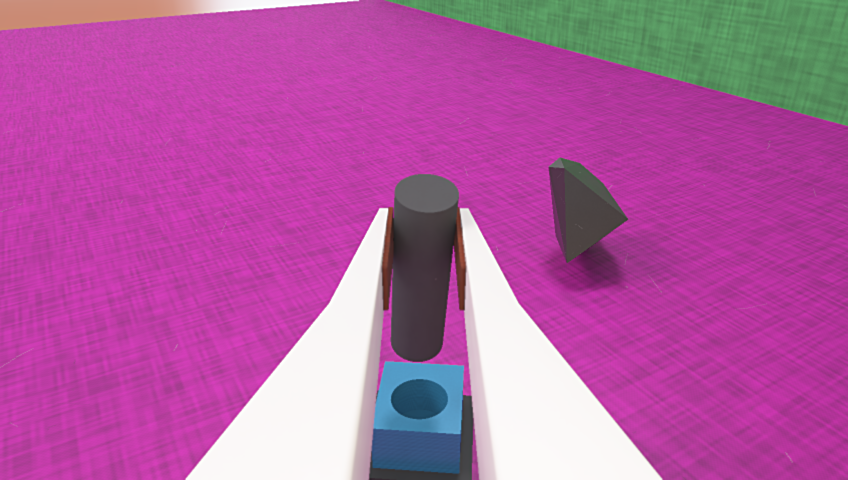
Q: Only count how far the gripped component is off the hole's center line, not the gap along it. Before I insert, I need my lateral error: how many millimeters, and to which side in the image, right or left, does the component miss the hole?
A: 1 mm, left
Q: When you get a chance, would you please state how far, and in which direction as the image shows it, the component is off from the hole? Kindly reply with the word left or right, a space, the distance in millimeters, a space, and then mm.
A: left 1 mm
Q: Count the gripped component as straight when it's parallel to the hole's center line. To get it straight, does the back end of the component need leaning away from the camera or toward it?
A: Away from the camera
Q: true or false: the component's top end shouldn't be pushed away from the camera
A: false
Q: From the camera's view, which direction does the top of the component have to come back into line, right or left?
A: Left
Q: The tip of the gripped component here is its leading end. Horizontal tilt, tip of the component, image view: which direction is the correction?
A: Right
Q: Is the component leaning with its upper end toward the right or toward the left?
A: Its upper end is leaning toward the right.
